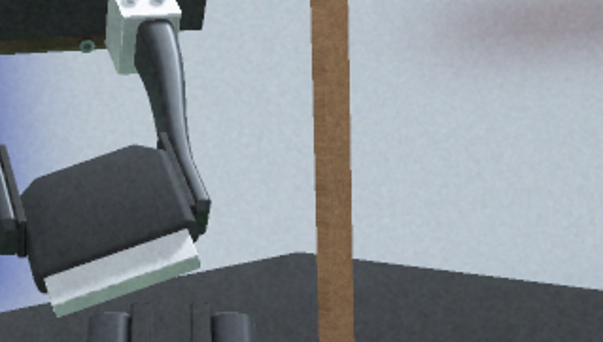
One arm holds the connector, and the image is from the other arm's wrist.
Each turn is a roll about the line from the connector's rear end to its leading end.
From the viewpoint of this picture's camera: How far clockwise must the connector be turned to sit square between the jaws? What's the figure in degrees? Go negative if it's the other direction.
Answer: 18
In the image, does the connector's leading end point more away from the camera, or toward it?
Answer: toward
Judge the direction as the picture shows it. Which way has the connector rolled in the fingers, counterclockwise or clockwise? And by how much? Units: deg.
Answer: counterclockwise, 18°
